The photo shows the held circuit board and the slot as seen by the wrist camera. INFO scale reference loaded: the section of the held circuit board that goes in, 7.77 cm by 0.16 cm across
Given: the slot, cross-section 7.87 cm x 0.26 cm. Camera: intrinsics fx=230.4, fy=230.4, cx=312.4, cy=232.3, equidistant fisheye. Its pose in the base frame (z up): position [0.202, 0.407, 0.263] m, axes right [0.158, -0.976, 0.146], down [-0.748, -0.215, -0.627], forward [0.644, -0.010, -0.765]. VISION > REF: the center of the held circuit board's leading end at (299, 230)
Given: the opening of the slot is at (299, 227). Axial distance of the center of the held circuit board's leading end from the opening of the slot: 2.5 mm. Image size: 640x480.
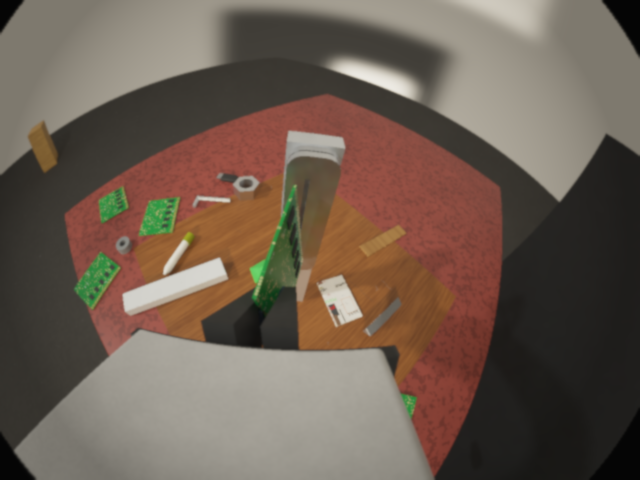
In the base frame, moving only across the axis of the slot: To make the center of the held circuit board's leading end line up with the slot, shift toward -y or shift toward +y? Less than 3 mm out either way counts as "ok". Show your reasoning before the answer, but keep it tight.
Move to the right ≈ 0.2 mm, along [0.17, -0.98, 0.08]
Move away from the viewer ≈ 0.4 mm, along [0.01, -0.08, -1.00]
y: 0.2 × -0.98 + 0.4 × -0.08 = -0.2 mm
Answer: ok
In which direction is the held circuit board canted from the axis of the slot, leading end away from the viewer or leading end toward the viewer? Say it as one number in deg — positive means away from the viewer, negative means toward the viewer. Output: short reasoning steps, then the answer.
If it were straight, the held circuit board would be seen about 50° from end-on
It's seen about 55° from end-on
Its tail end leans 55 - 50 = 5° away from the viewer, so its leading end points toward the viewer
Answer: -5
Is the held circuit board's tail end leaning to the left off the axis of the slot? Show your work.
Leading end at (299, 230)
30 mm back along its center line: (286, 271)
If it were straight, that would be at (298, 270)
The difference has a component of 11.3 px to the left
At about 1.76 px/mm, that's 11.3 / 1.76 = 6.4 mm
Its tail end leans asin(6.4 / 30) = 12° that way, so its leading end points to the right
Answer: yes
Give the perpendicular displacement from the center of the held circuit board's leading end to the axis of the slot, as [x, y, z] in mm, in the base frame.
[0.0, -0.2, -0.4]
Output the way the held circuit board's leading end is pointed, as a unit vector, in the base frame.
[1.00, -0.04, 0.09]
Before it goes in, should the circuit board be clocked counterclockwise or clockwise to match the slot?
clockwise
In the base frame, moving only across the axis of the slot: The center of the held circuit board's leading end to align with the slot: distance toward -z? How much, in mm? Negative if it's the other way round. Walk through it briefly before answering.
Move to the right ≈ 0.2 mm, along [0.17, -0.98, 0.08]
Move away from the viewer ≈ 0.4 mm, along [0.01, -0.08, -1.00]
z: 0.2 × 0.08 + 0.4 × -1.0 = -0.4 mm
Answer: +0.4
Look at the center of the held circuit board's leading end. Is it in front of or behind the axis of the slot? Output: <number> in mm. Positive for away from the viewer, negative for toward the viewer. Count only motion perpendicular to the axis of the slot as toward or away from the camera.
-0.4
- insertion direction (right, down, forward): [-0.01, -0.77, 0.63]
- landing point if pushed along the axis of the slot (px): (299, 227)
